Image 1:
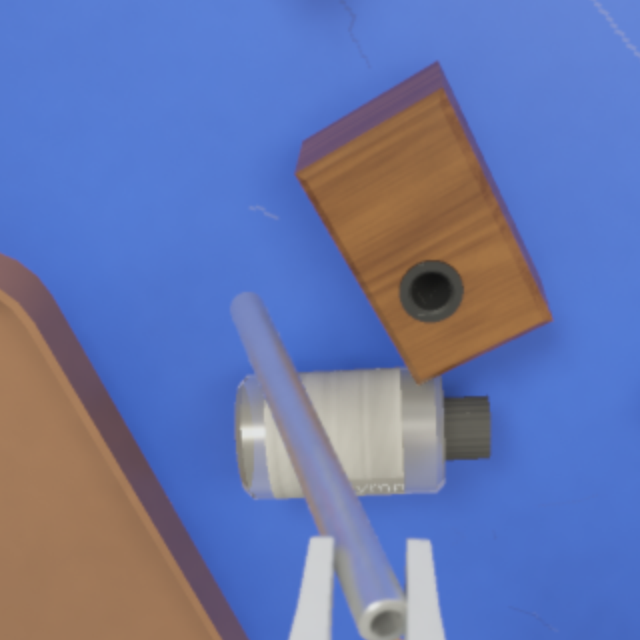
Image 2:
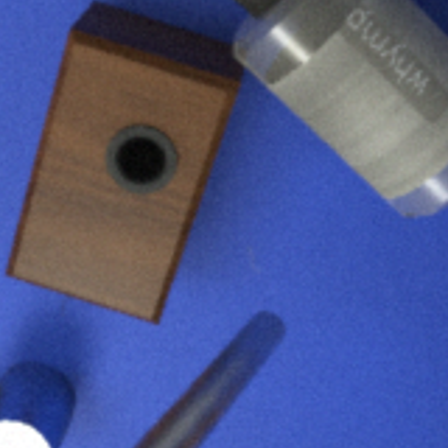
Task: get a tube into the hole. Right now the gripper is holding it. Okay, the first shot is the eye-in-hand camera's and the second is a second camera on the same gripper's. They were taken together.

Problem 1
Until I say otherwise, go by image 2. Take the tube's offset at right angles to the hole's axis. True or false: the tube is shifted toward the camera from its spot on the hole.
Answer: False
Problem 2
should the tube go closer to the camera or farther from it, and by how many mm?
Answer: closer to the camera, 24.3 mm
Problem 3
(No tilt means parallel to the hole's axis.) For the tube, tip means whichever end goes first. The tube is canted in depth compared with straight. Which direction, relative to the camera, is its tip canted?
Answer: Away from the camera
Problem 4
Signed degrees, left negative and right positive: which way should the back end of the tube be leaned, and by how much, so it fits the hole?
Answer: +14°
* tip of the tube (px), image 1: (247, 308)
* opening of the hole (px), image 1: (431, 292)
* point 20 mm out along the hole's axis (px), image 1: (434, 331)
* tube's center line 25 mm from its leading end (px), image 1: (269, 358)
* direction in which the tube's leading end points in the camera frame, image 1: [-0.25, -0.58, 0.77]
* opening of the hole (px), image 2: (140, 160)
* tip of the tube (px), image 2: (266, 329)
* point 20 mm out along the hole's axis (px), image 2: (124, 199)
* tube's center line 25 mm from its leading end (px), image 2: (233, 369)
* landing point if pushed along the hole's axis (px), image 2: (269, 300)
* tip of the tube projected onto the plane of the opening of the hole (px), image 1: (253, 285)
